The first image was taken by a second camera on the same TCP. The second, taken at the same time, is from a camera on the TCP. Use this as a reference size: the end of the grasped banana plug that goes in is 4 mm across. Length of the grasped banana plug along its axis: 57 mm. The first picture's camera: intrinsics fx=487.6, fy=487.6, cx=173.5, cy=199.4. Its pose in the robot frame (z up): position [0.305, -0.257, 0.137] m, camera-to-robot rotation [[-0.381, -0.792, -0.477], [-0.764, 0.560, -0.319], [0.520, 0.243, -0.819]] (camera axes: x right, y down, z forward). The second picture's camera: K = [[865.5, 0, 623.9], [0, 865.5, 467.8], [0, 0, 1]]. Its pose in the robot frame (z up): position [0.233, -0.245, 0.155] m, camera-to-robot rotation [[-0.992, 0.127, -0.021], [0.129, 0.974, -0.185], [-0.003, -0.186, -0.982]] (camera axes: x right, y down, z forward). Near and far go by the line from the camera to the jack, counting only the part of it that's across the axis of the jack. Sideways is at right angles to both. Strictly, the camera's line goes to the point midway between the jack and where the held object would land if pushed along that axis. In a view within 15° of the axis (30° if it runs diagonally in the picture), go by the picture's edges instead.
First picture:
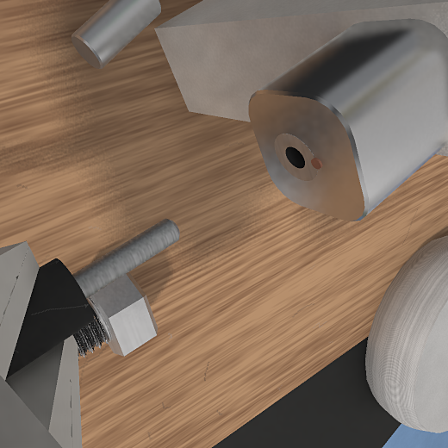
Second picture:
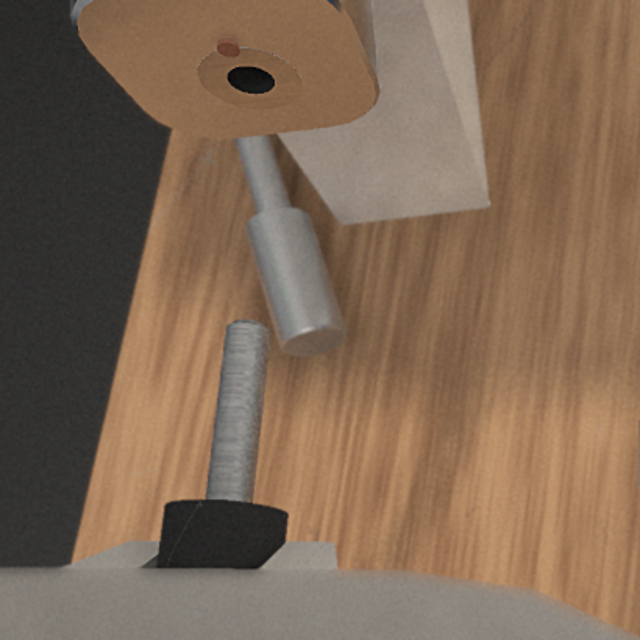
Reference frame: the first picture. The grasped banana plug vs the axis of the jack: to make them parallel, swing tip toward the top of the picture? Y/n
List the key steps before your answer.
Tip at [174, 227]
20 mm back along its center line: [61, 297]
If it were straight, that would be at [67, 309]
The difference has a component of 12.0 px toward the top of the picture
At about 7.12 px/mm, that's 12.0 / 7.12 = 1.7 mm
Its tail end leans asin(1.7 / 20) = 5° that way, so its tip points toward the bottom of the picture
=> Yes
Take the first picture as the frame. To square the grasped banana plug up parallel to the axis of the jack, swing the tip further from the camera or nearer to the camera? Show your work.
If it were straight, the grasped banana plug would be seen about 73° from end-on
It's seen about 67° from end-on
Its tail end leans 73 - 67 = 6° nearer to the camera, so its tip points further from the camera
=> Nearer
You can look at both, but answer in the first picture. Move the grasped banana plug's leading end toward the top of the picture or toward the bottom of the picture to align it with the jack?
Down
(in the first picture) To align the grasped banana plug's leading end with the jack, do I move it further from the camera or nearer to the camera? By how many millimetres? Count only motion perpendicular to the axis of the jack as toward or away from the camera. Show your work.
The first picture: tip at [174, 227], jack at [295, 157]
The second picture: tip at [249, 325], jack at [251, 79]
Let g be the gap along the axis, d the offset away from the first picture's camera, and s the offset downward in the first picture
s ≈ -2.9 mm
In the first picture it looks 20.9 mm out along the axis: 0.84 g + 0.54 d + 0.01 s = 20.9
In the second picture it looks -1.3 mm across the axis (right is positive): 0.82 d + 0.57 s = -1.3
Solving: g = 24.6 mm, d = 0.4 mm
=> Nearer, 0.4 mm
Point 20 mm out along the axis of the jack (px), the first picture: [208, 225]
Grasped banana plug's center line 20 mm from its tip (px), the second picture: [225, 532]
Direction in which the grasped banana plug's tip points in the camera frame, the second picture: [0.01, -0.97, 0.23]
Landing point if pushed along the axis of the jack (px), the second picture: [237, 94]
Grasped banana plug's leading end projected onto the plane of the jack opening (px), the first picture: [283, 144]
